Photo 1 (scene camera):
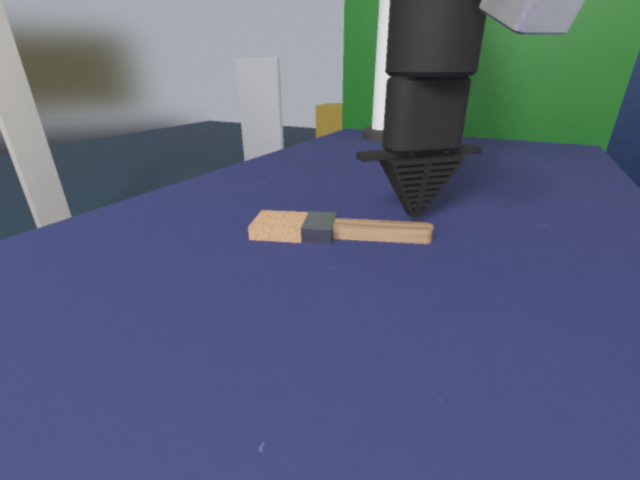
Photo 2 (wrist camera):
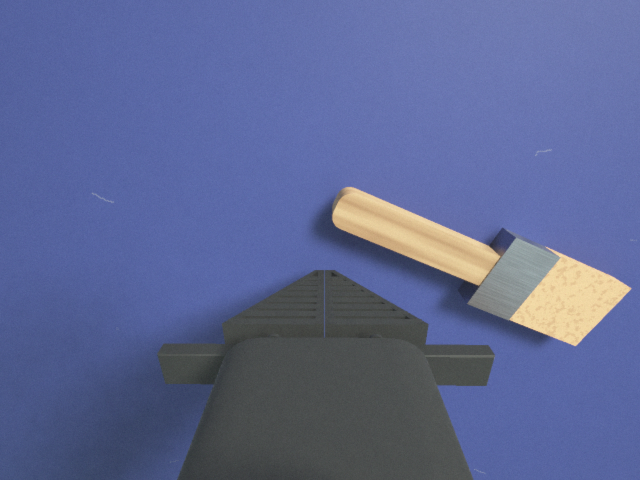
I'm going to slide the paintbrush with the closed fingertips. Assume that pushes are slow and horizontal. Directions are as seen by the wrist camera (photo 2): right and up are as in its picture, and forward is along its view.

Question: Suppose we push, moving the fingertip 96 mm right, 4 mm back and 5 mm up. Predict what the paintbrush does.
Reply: It slides along with almost no turn.
